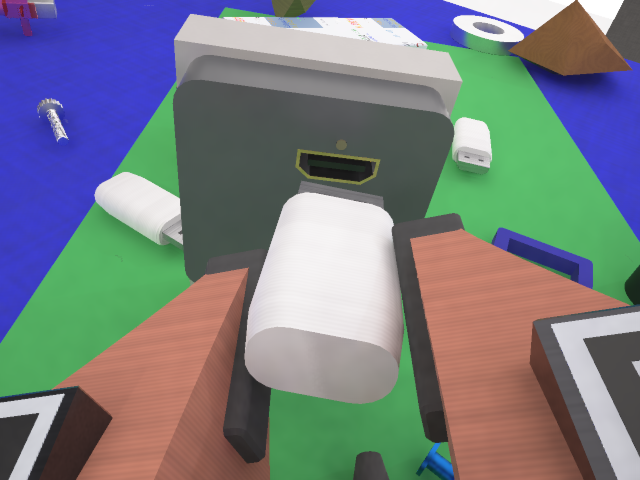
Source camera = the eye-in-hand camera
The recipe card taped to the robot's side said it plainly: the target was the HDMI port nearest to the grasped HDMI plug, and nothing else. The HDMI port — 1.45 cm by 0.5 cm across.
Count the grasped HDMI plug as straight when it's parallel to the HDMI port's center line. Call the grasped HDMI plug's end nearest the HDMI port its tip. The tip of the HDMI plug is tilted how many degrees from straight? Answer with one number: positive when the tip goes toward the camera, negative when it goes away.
-11°
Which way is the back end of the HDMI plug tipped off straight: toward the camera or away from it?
The back end is tipped toward the camera.
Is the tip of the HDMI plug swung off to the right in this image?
Yes.
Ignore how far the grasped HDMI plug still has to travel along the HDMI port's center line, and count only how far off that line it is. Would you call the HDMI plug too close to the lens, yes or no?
Yes
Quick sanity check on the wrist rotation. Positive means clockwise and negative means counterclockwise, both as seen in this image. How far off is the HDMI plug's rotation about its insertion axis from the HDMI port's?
2°
